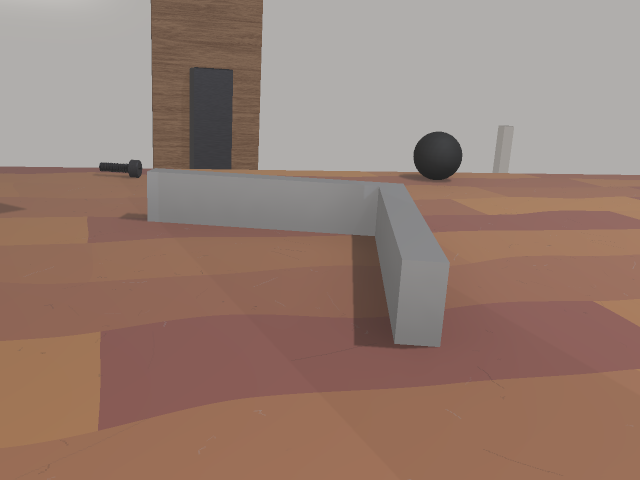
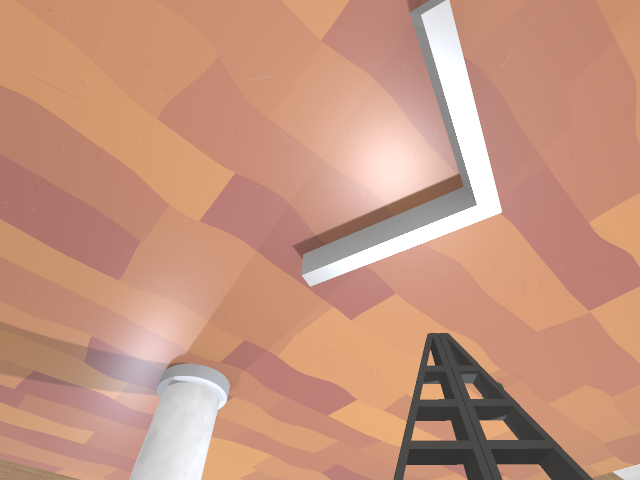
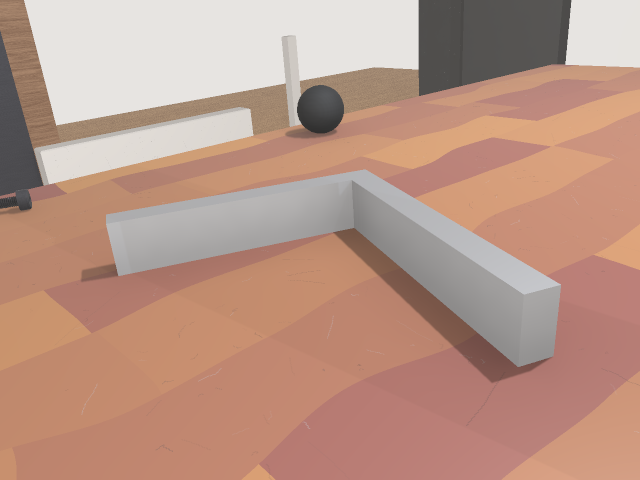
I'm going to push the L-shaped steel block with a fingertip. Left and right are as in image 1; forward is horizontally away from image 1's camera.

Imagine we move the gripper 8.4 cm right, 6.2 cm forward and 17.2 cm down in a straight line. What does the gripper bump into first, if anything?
The L-shaped steel block
